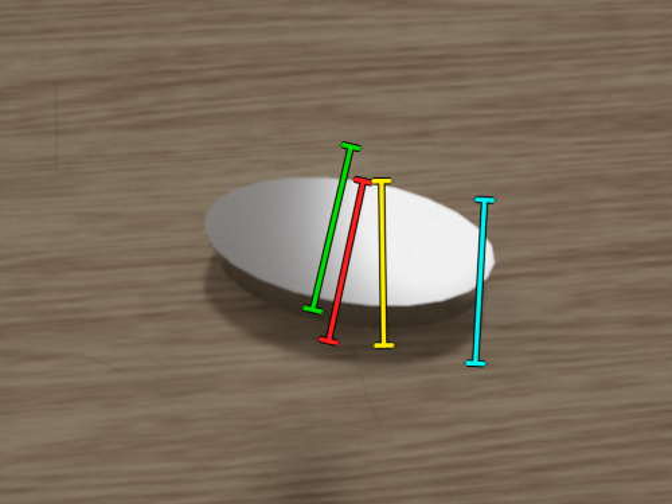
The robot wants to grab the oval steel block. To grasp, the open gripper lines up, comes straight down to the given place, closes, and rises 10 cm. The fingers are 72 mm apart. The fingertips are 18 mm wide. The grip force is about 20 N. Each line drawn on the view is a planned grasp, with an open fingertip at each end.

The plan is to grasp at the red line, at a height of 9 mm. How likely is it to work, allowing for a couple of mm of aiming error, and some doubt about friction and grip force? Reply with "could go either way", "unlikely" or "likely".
likely
